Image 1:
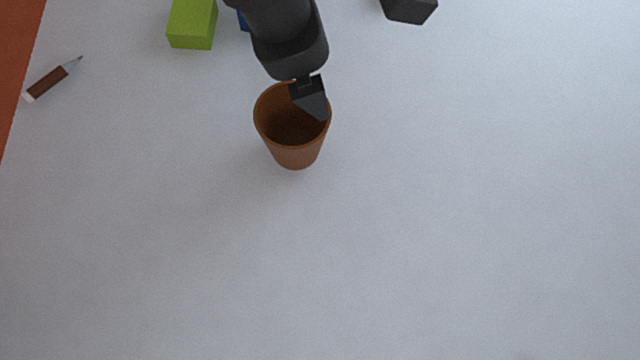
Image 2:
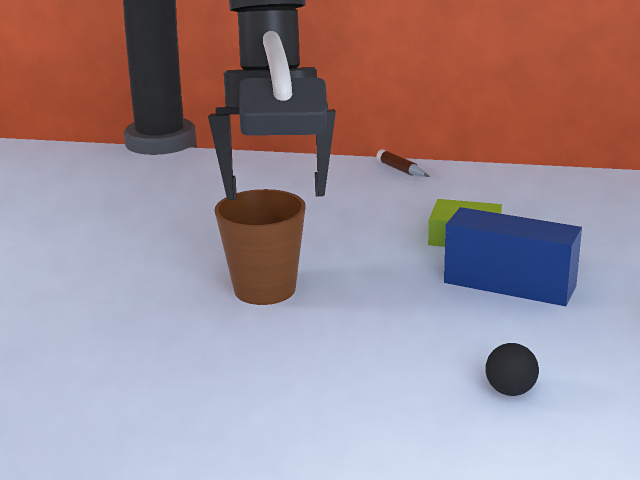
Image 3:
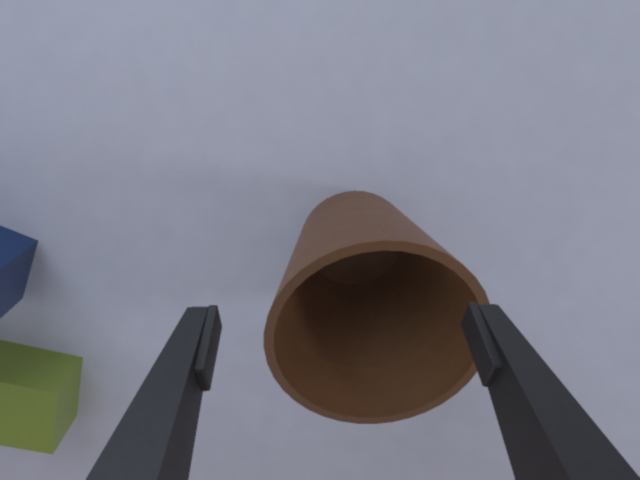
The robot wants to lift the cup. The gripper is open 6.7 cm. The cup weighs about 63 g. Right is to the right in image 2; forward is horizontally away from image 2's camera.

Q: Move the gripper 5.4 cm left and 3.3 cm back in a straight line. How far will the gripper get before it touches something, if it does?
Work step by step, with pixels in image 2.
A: Path of the gripper's tip: (276, 197) to (209, 215)
Height above the table: 10.4 cm to 10.4 cm
Nothing is in the way.
Answer: All the way
